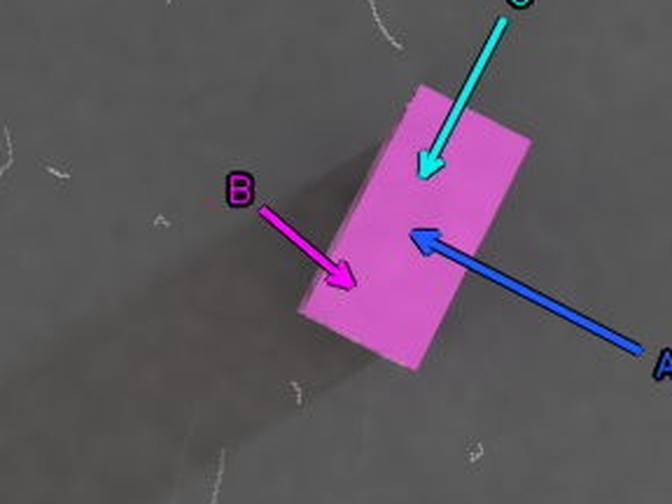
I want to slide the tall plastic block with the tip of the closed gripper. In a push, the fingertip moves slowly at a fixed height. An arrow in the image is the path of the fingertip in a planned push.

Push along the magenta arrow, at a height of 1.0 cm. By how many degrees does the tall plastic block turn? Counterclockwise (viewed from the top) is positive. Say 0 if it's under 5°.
32
